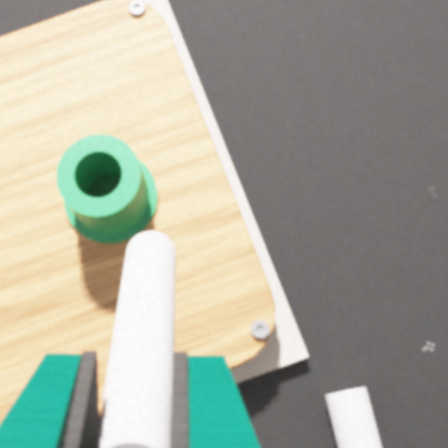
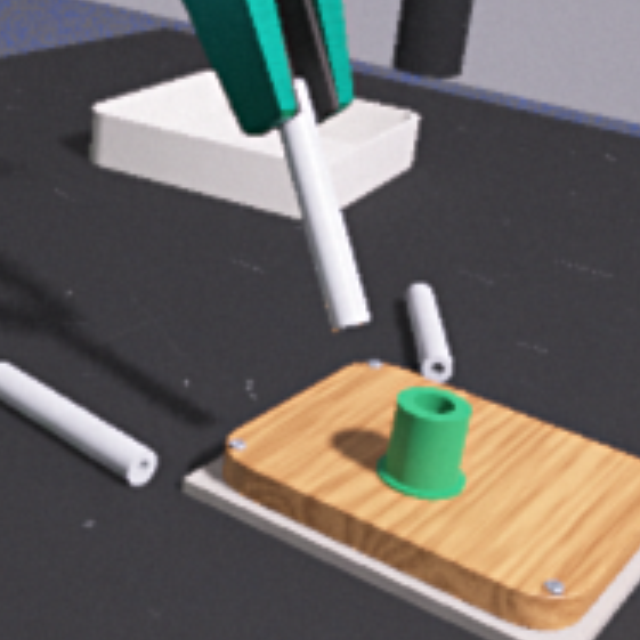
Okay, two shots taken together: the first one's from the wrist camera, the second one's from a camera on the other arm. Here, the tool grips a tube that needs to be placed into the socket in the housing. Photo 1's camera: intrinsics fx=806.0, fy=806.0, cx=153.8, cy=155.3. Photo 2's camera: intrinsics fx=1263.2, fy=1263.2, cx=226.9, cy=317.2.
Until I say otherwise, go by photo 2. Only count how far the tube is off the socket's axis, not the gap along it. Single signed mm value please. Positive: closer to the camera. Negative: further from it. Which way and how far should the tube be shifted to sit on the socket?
4.6

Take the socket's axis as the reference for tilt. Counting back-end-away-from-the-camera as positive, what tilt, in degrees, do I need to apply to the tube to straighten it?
-24 degrees

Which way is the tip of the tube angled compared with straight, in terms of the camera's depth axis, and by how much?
Toward the camera, 24°

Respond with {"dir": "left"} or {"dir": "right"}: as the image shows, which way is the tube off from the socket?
{"dir": "left"}

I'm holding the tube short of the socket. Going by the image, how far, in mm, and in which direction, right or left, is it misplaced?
22.2 mm, left

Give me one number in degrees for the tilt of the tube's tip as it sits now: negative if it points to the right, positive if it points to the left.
-25°

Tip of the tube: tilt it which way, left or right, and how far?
25° to the left
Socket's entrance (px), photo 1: (98, 174)
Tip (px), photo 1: (151, 254)
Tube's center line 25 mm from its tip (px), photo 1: (145, 323)
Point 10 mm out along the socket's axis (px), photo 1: (90, 160)
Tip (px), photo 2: (350, 325)
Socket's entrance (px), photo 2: (434, 403)
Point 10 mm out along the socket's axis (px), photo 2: (442, 364)
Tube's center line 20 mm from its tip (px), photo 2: (328, 243)
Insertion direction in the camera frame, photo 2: [-0.11, 0.91, 0.39]
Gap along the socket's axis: 1.39 cm
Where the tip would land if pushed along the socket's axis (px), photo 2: (342, 378)
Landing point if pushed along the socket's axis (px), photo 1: (157, 266)

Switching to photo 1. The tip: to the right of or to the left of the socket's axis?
Right

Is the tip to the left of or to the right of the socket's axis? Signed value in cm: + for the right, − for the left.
1.22
